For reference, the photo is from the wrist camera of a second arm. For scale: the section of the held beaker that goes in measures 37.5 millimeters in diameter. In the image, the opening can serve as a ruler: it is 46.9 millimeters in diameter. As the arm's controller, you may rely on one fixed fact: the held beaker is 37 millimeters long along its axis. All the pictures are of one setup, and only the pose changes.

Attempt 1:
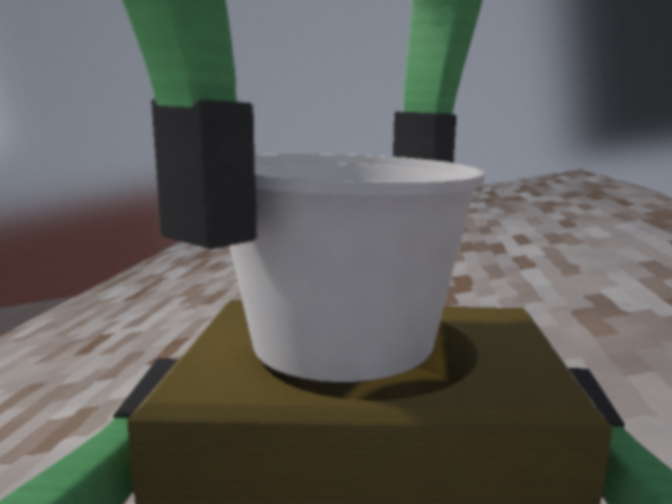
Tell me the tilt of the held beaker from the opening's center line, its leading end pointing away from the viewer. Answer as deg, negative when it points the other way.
0

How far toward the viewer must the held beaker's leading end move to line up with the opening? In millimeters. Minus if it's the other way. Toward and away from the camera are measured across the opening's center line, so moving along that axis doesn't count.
-2
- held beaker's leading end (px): (345, 339)
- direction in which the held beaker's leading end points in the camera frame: [-0.05, 0.97, 0.26]

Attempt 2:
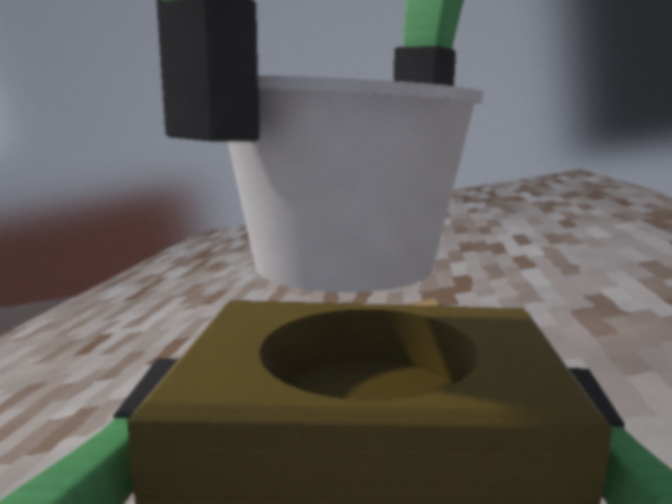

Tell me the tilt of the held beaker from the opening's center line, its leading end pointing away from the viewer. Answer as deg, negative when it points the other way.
0

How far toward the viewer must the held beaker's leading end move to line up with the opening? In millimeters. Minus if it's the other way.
4
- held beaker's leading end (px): (346, 265)
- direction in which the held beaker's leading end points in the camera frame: [-0.05, 0.97, 0.26]

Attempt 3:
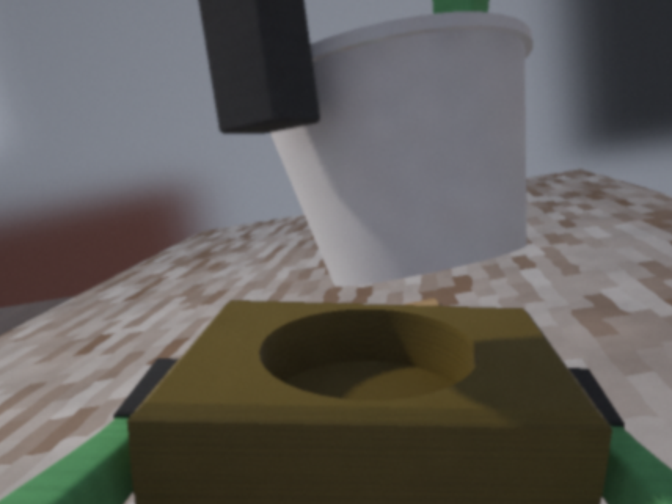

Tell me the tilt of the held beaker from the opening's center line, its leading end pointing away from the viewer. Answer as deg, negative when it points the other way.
-11

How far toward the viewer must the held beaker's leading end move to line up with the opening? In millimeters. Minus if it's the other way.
-9
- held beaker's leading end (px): (429, 263)
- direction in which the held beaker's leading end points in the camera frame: [0.21, 0.98, 0.07]

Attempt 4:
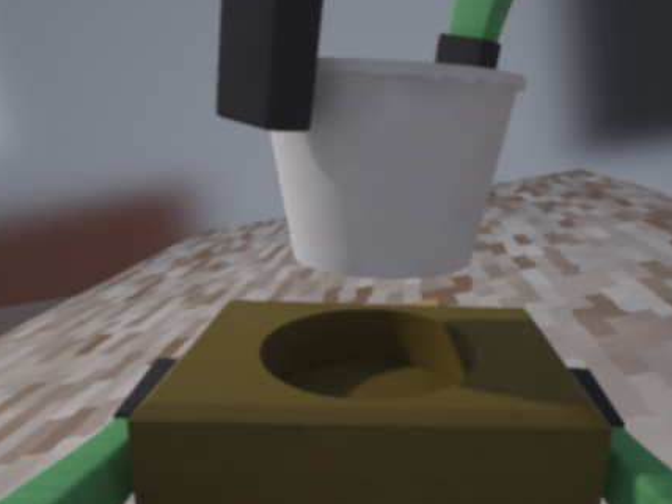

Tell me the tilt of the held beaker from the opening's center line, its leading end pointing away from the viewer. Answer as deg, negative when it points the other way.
0

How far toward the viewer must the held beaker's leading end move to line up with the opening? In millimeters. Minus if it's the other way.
3
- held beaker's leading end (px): (383, 254)
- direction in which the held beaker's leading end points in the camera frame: [-0.05, 0.97, 0.25]

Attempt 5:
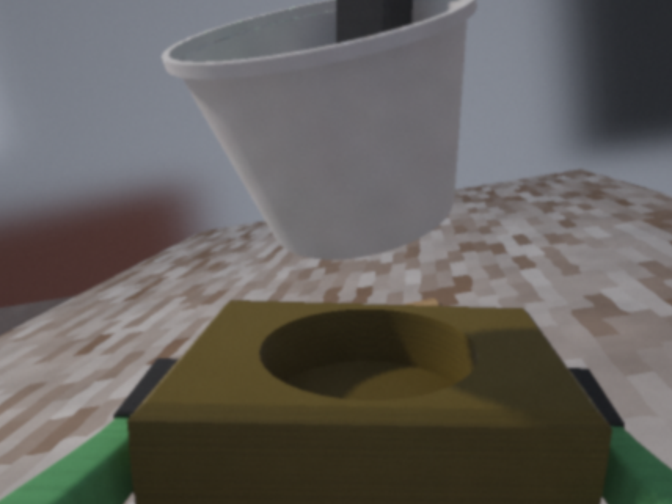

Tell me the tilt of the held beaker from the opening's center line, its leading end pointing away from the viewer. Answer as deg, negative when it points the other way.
17

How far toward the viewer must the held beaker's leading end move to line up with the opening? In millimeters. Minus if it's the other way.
2
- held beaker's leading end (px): (364, 209)
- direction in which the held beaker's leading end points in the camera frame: [0.16, 0.83, 0.53]
